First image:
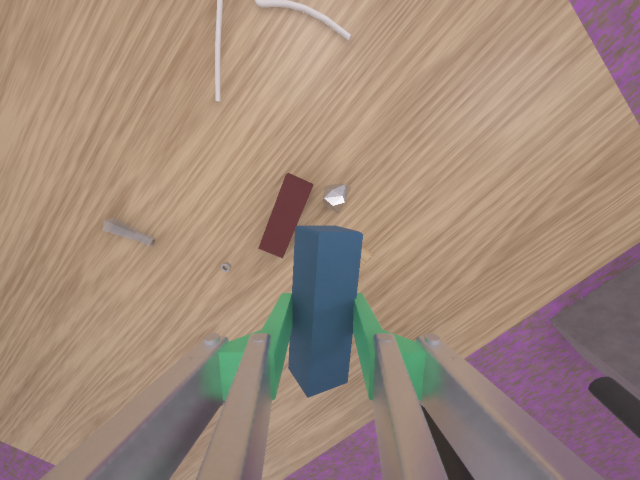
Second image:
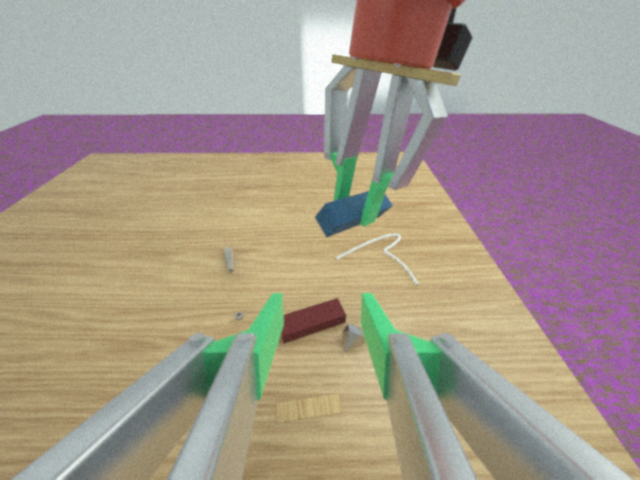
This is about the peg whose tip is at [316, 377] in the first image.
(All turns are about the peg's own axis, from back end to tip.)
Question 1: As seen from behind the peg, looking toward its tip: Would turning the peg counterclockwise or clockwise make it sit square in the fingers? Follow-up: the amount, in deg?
30 degrees clockwise
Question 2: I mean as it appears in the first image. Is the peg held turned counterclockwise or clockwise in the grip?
counterclockwise
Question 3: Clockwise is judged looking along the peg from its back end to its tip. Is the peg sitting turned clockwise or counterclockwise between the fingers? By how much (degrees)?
30 degrees counterclockwise
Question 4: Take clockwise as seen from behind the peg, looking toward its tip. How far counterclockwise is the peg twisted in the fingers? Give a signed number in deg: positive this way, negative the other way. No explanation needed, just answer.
30
